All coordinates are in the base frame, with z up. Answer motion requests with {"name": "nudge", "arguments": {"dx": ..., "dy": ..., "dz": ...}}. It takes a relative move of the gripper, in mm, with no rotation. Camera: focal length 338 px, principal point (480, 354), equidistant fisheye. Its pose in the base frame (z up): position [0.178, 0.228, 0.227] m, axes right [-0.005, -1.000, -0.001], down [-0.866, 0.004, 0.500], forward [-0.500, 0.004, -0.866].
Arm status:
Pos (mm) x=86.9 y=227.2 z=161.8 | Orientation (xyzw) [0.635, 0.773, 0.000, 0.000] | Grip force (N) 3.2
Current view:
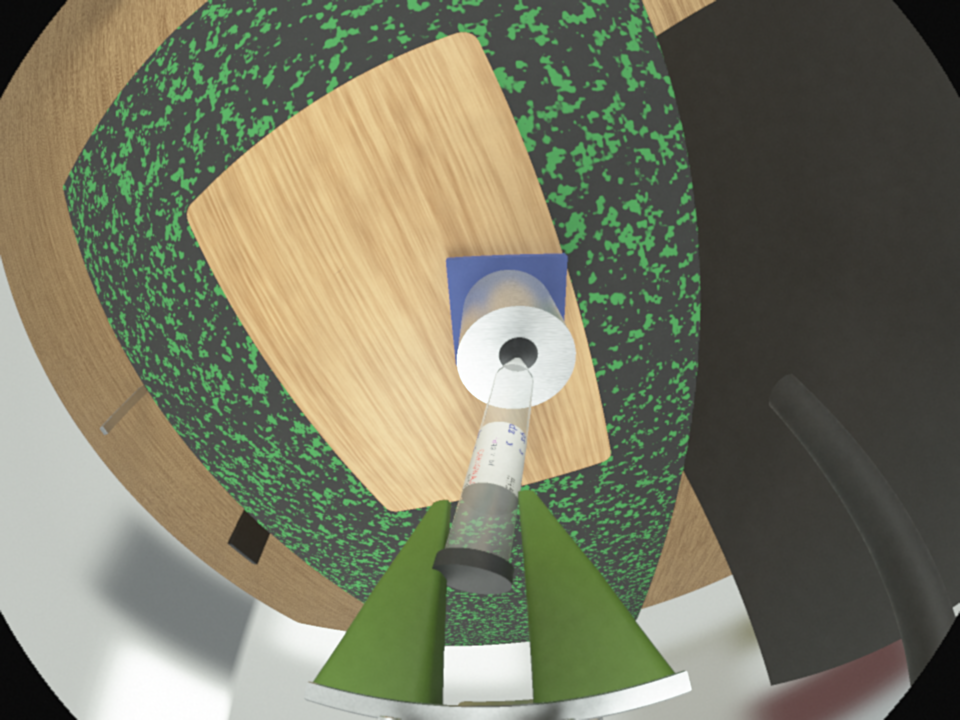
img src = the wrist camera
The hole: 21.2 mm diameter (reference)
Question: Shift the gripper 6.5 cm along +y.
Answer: {"name": "nudge", "arguments": {"dx": 0.0, "dy": 65.0, "dz": 0.0}}
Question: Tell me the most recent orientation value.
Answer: [0.635, 0.773, 0.000, 0.000]
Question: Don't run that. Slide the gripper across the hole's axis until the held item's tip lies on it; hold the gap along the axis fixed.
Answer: {"name": "nudge", "arguments": {"dx": 0.2, "dy": -1.1, "dz": 0.0}}
